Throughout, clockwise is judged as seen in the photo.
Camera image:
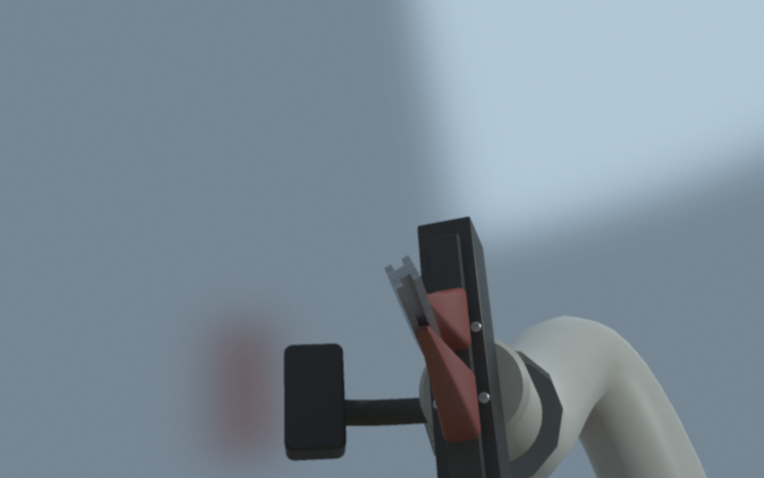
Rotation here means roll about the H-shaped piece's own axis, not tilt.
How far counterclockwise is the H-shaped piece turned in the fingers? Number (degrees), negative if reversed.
23
